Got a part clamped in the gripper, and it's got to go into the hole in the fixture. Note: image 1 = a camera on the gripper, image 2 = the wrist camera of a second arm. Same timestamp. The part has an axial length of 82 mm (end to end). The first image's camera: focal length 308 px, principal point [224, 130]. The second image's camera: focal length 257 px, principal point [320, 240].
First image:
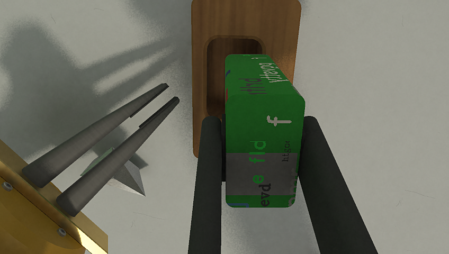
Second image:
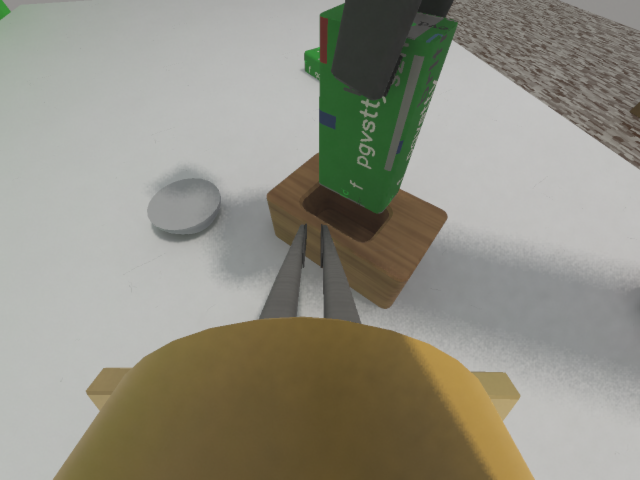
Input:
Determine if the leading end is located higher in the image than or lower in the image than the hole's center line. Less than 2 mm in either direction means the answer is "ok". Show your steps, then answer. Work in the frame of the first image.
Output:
Leading end at [247, 92], hole at [233, 81]
Gap along the axis ≈ 13.5 mm
Pushed straight in, it lands at [245, 86]
Its miss has a component of 4.7 px down in the image
Scale that way ≈ 1.54 px/mm
Offset = 4.7 / 1.54 = 3.1 mm
=> Lower

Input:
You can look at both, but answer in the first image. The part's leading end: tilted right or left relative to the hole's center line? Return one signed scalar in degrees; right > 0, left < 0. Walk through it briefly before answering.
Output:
Leading end at [247, 92]
50 mm back along its center line: [254, 123]
If it were straight, that would be at [253, 123]
The difference has a component of 0.8 px right
At about 2.24 px/mm, that's 0.8 / 2.24 = 0.4 mm
Its back end leans asin(0.4 / 50) = 0° that way
=> 0
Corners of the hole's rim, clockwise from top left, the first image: [206, 37], [263, 39], [257, 121], [206, 120]
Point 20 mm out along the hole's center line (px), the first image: [234, 90]
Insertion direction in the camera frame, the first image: [0.01, -0.39, 0.92]
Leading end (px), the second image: [358, 186]
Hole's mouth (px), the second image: [345, 206]
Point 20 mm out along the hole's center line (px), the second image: [348, 183]
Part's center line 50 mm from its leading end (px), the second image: [372, 105]
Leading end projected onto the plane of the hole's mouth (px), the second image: [355, 201]

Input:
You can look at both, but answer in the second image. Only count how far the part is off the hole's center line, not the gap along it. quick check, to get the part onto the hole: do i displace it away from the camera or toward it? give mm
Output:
toward the camera, 5.7 mm

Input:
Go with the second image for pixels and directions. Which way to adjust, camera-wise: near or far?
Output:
Near.

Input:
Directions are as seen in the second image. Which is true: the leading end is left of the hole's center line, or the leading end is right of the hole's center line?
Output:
Right

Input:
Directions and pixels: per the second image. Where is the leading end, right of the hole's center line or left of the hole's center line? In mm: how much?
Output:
Right, 6.2 mm
